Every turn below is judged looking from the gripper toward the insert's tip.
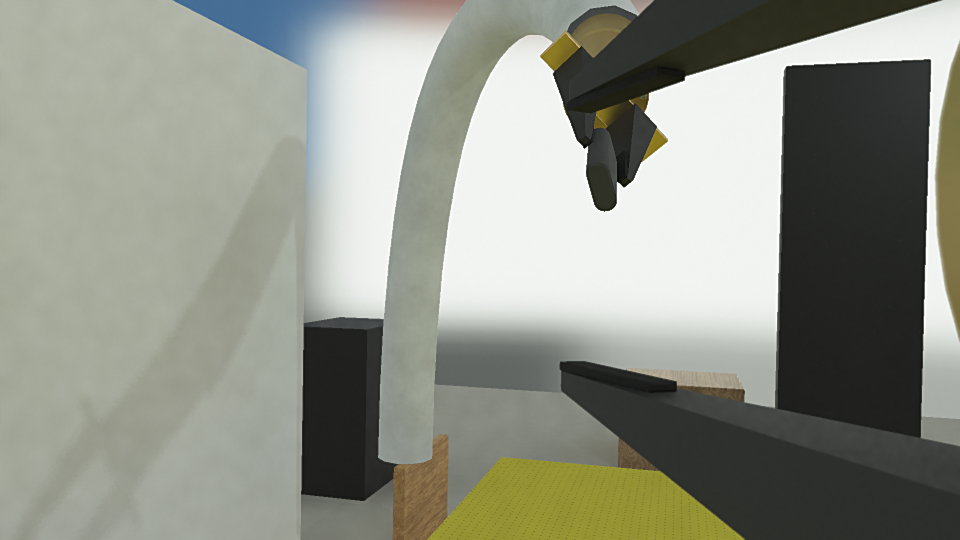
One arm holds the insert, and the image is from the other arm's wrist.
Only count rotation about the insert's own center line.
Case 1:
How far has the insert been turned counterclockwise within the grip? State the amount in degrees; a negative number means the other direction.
28
